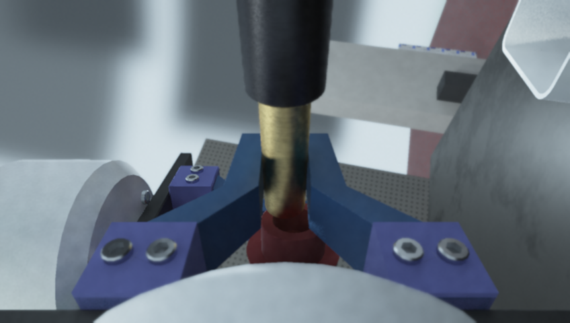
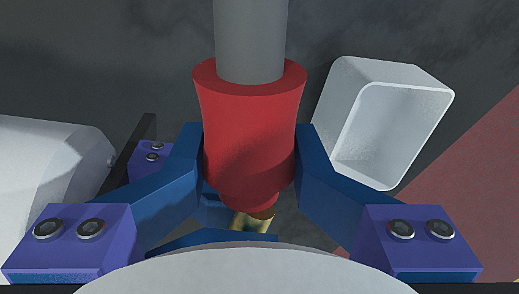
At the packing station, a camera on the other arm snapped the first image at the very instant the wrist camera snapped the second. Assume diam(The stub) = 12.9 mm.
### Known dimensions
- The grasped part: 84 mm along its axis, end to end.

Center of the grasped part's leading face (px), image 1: (293, 219)
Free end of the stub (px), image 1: (285, 202)
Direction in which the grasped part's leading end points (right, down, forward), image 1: [0.01, -0.89, -0.45]
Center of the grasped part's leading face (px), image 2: (248, 191)
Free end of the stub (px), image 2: (258, 205)
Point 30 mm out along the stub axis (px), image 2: (289, 135)
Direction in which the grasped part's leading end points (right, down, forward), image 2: [-0.03, 0.82, 0.57]
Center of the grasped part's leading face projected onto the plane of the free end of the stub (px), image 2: (246, 197)
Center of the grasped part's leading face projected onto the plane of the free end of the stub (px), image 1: (293, 213)
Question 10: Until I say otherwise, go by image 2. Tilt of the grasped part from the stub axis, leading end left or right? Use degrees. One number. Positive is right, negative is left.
16
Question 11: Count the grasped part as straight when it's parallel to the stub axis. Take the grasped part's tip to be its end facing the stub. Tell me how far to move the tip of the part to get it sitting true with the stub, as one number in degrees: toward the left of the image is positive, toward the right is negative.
16°
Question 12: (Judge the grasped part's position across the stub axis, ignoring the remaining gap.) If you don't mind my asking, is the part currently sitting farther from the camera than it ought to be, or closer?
farther
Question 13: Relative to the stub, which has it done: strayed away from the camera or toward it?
away
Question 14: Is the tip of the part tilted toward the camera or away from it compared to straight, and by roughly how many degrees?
Away from the camera, 5°
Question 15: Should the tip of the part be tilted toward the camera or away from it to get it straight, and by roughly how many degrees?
Toward the camera, 5°
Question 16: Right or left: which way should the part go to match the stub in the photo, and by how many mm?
Right, 5.0 mm
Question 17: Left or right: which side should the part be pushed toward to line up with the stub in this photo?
right
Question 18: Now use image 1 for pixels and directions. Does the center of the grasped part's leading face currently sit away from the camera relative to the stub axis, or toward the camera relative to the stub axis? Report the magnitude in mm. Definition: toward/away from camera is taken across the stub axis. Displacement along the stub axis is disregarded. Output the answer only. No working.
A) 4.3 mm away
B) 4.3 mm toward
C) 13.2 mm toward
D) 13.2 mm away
B
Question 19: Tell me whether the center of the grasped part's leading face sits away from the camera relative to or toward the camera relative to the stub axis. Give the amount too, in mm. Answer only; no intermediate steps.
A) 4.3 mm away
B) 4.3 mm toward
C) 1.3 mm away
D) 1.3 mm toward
B
